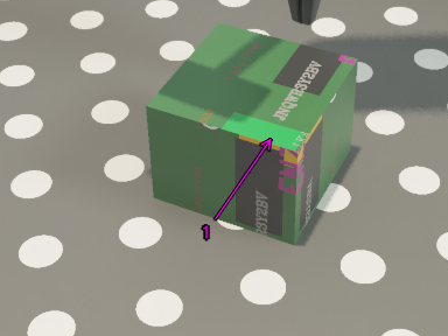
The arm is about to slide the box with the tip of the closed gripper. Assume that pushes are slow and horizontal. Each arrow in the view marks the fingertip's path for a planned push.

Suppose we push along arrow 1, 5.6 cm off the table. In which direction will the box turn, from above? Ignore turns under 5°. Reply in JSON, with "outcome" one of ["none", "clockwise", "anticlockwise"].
{"outcome": "anticlockwise"}
